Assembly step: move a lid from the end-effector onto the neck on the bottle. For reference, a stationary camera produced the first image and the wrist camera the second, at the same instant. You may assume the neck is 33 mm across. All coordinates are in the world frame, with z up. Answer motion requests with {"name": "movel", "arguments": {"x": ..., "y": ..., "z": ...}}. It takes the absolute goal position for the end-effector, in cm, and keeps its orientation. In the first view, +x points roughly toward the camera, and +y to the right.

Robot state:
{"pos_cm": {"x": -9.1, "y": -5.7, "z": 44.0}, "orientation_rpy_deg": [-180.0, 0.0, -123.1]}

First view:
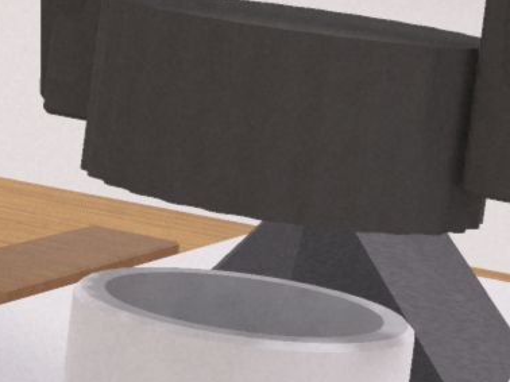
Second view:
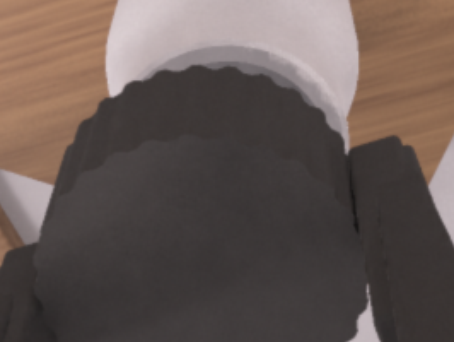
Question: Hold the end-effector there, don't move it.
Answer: {"name": "movel", "arguments": {"x": -9.1, "y": -5.7, "z": 44.0}}

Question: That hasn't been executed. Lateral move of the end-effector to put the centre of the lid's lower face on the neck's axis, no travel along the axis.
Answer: {"name": "movel", "arguments": {"x": -9.3, "y": -5.9, "z": 44.0}}
